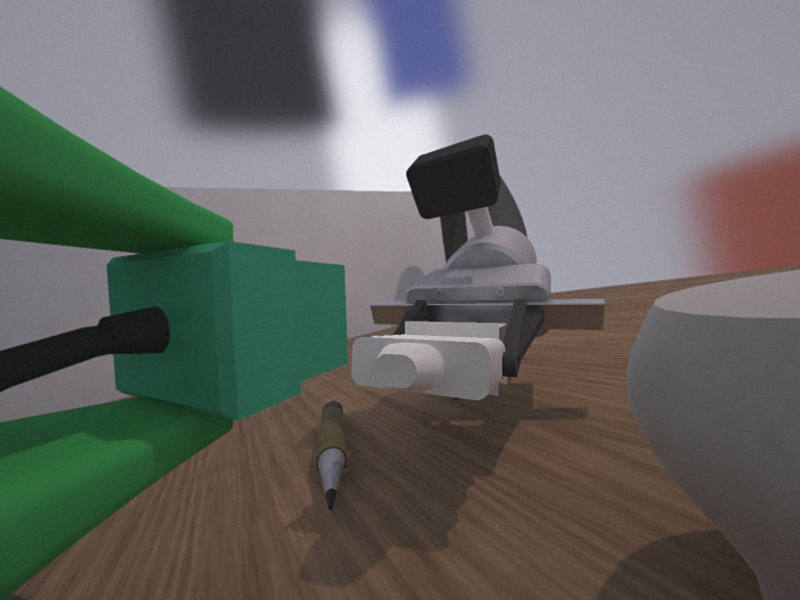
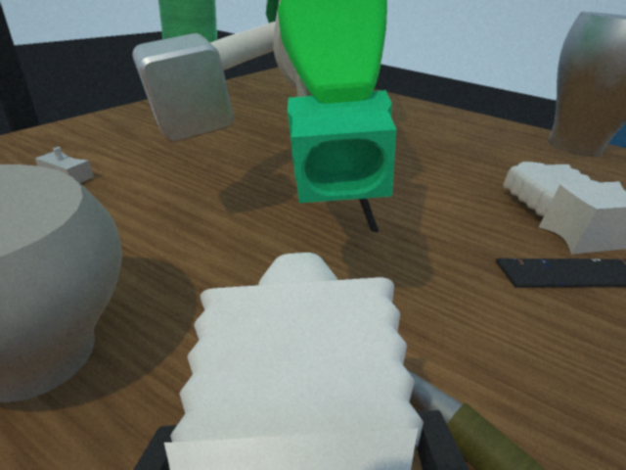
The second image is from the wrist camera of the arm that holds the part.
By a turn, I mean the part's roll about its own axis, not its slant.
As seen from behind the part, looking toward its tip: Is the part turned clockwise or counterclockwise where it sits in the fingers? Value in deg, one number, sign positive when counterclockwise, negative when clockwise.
0.0
